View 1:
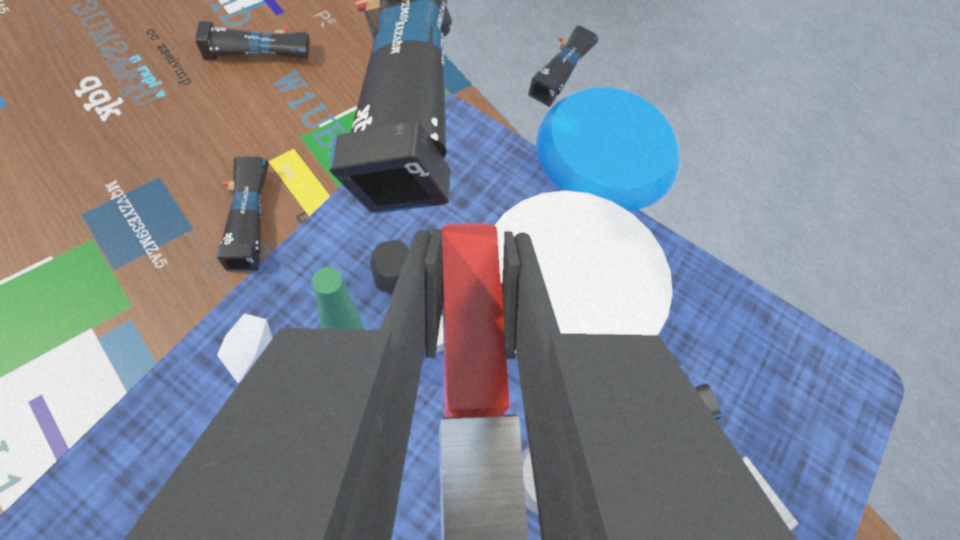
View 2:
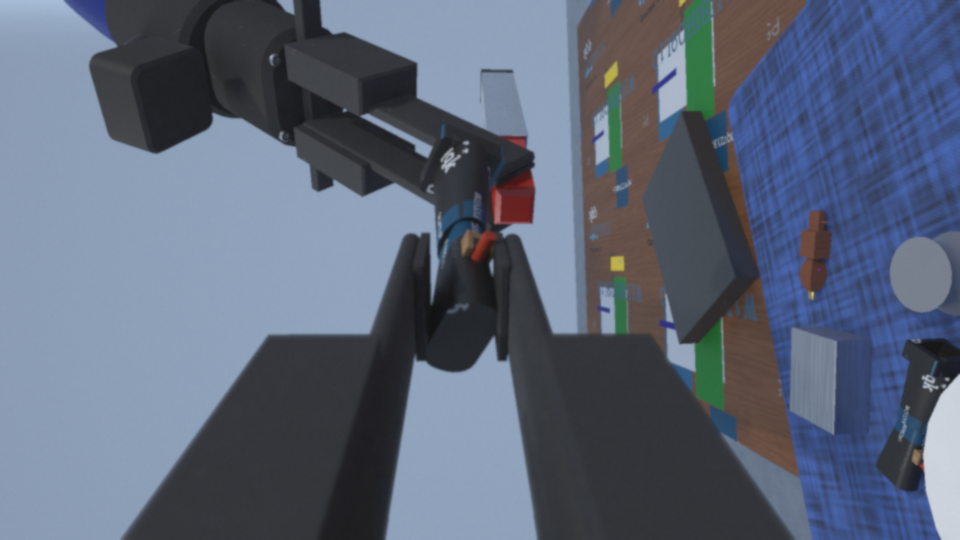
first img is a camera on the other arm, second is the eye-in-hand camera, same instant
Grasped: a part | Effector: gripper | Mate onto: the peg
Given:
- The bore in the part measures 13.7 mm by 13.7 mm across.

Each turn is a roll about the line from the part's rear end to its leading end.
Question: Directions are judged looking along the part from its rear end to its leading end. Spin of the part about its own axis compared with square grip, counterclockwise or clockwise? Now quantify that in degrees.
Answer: 23° clockwise
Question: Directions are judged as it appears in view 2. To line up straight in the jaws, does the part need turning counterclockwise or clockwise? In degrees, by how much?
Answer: 23° counterclockwise
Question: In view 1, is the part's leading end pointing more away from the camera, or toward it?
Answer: Toward
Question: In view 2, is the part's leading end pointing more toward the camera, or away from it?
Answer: Away
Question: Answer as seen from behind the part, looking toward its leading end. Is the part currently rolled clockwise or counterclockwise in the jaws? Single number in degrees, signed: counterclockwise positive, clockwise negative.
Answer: -23
